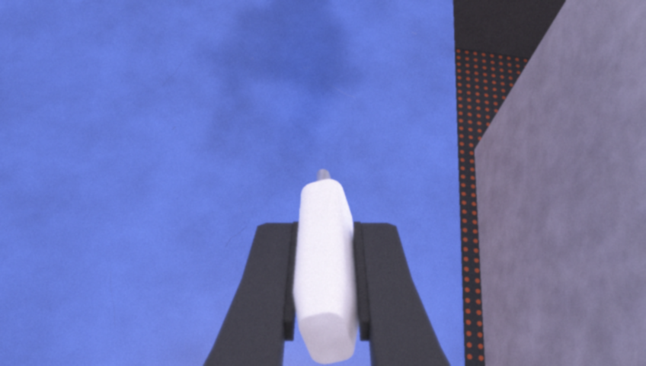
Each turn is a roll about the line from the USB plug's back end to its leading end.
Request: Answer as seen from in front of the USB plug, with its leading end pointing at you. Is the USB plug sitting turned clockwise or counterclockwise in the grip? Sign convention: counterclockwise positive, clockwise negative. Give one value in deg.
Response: -17

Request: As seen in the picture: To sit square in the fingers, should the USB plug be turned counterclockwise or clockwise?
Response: clockwise
